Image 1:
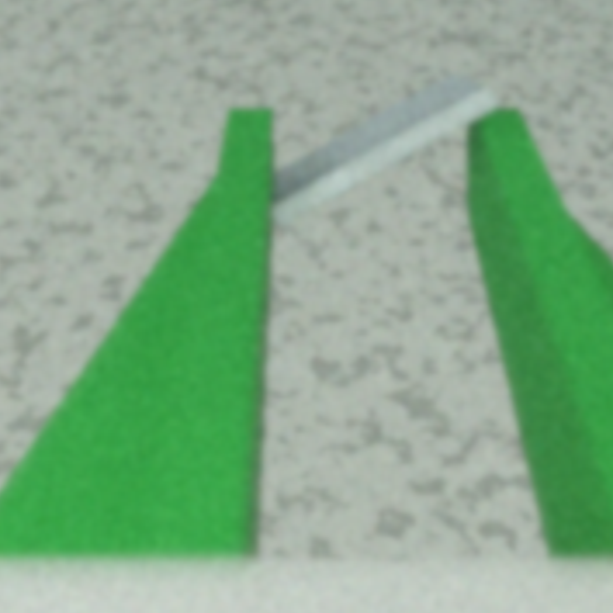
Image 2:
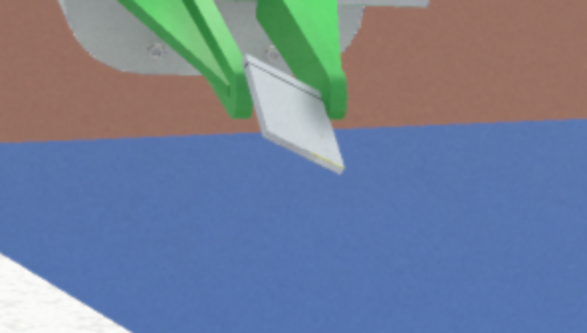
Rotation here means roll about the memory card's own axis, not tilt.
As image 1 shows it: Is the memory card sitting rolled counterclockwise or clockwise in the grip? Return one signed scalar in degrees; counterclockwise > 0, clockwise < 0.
+29
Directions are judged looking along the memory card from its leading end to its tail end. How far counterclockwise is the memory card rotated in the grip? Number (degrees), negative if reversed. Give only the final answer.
-29
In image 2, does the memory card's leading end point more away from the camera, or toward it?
toward
